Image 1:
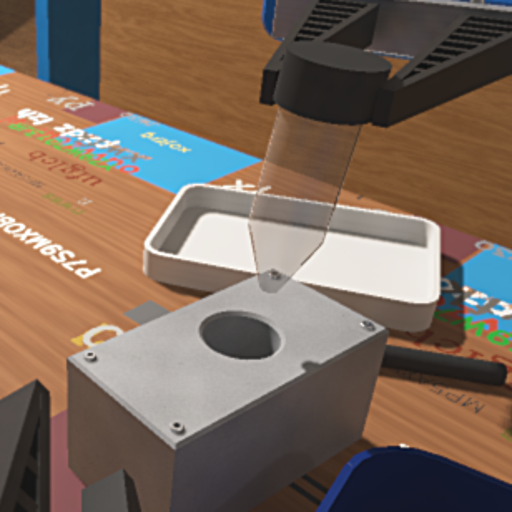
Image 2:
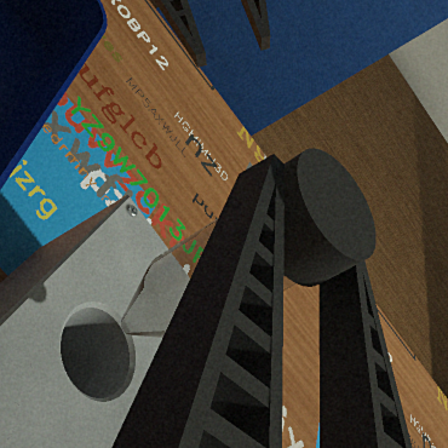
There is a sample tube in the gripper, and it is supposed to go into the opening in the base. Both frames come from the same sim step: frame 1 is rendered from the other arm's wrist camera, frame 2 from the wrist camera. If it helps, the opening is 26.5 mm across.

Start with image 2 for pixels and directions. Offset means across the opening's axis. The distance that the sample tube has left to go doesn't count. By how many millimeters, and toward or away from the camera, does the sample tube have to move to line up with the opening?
6.0 mm away from the camera.
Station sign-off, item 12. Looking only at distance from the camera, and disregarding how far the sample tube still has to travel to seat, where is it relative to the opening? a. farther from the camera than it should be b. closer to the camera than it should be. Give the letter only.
b
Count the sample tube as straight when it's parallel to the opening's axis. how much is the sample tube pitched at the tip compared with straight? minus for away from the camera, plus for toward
-6°
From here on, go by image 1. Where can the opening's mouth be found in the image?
[241, 334]
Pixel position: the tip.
[268, 288]
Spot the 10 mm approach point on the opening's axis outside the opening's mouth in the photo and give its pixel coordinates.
[245, 309]
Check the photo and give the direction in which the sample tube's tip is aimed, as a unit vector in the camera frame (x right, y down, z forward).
[-0.11, 0.84, 0.53]
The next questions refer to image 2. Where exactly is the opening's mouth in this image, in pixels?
[99, 349]
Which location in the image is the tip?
[129, 324]
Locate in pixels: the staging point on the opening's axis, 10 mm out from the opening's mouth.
[123, 337]
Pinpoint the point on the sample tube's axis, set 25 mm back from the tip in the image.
[189, 289]
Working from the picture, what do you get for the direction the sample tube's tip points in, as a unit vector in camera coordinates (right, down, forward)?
[-0.75, 0.53, 0.41]
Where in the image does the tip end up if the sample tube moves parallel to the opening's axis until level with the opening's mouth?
[82, 348]
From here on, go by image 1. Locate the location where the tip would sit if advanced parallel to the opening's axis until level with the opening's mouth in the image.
[261, 335]
